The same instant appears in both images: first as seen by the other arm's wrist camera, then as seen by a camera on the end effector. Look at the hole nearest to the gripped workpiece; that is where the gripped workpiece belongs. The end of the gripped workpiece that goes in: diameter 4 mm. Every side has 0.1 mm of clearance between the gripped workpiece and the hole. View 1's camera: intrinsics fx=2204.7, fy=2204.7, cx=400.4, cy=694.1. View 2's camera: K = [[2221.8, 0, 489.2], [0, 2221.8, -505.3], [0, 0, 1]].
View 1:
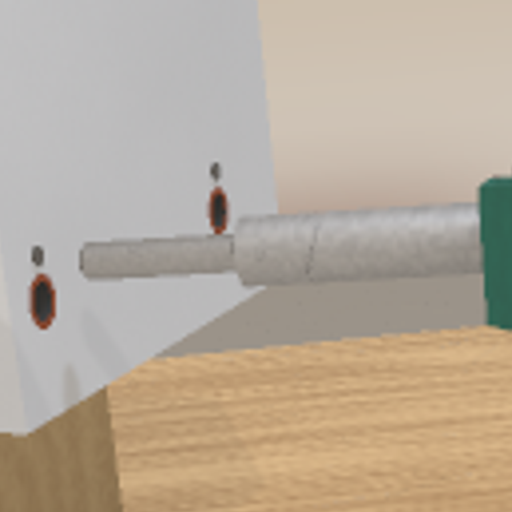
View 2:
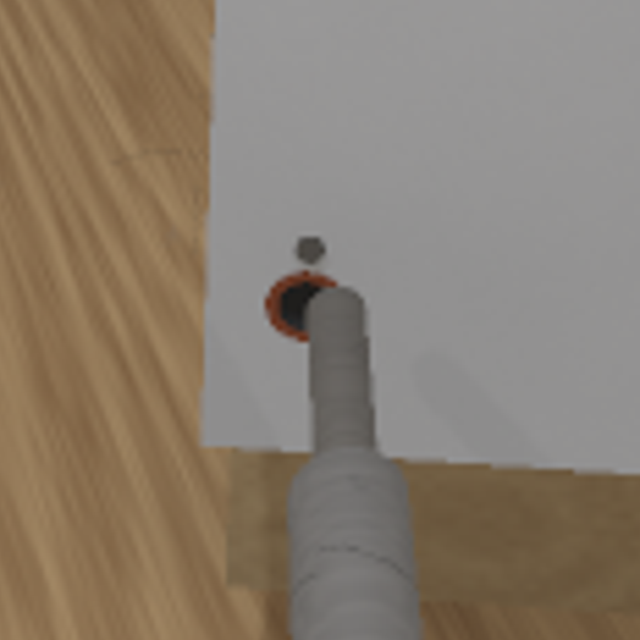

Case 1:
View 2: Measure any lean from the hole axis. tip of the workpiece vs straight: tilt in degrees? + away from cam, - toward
+2°
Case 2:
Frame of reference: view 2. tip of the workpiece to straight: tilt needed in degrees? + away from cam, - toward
-2°
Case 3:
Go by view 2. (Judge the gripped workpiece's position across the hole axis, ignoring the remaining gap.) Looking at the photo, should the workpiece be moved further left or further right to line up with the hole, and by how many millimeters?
Further left, 2 mm
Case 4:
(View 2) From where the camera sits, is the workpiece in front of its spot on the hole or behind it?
in front
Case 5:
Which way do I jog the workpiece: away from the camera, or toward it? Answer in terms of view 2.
away
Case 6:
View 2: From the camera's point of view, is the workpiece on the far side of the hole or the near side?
The near side
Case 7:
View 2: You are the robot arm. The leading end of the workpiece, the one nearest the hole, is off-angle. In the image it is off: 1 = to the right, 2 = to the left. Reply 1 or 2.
2
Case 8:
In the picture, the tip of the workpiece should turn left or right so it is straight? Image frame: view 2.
right
